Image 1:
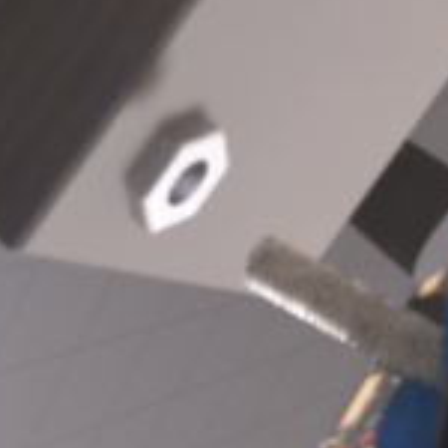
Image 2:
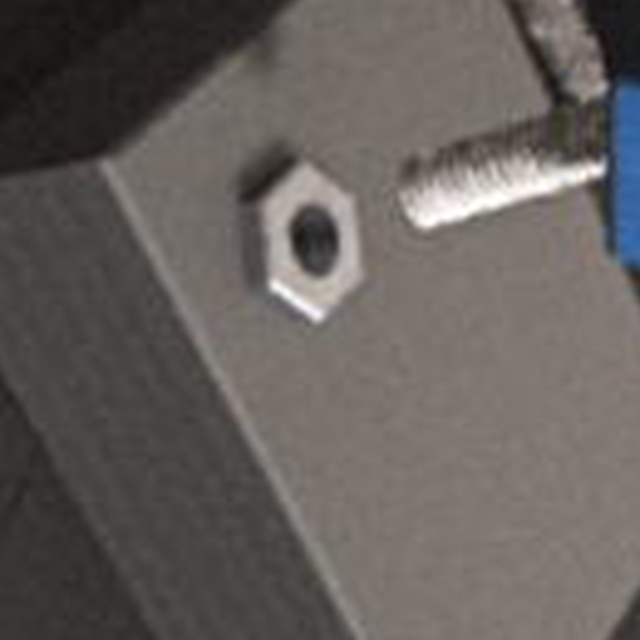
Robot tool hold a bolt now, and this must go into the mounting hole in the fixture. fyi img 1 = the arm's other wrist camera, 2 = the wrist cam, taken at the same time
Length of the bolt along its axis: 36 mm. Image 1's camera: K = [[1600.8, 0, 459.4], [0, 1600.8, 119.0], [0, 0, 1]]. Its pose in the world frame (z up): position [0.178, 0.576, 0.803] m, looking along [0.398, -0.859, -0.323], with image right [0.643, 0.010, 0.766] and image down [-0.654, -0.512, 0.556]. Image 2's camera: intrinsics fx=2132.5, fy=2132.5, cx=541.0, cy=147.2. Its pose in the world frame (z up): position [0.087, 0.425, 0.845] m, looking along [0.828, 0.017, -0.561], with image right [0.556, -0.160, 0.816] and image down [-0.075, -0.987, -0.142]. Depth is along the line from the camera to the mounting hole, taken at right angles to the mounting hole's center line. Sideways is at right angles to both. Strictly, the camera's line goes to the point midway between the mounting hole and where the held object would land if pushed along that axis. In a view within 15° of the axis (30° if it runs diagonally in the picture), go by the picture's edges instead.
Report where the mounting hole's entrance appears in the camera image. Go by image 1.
[188, 182]

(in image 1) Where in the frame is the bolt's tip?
[259, 260]

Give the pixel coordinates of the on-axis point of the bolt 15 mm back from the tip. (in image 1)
[377, 325]

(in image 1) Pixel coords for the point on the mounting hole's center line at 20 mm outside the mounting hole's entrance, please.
[324, 291]

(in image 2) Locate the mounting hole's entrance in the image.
[314, 239]

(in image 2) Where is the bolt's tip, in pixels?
[417, 192]

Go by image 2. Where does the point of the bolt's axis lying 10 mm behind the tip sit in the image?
[524, 158]

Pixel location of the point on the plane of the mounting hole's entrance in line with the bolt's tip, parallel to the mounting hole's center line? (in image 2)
[291, 213]

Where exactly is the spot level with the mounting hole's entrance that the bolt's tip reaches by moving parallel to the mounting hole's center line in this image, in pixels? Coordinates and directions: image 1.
[168, 187]

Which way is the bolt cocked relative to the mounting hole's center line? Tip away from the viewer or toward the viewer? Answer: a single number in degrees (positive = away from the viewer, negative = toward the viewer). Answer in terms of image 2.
-7

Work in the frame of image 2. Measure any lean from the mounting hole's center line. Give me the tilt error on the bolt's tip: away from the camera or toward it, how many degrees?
Toward the camera, 7°

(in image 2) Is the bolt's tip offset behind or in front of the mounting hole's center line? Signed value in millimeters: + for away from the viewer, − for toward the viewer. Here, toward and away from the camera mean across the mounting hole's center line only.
-2.4

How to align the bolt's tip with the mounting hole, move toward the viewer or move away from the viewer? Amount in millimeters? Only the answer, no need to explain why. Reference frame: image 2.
2.4 mm away

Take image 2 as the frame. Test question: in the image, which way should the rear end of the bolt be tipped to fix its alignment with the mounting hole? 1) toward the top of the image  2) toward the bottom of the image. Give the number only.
2

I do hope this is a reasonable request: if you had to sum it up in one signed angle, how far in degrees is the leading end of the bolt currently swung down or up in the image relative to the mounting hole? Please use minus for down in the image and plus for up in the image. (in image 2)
-7°
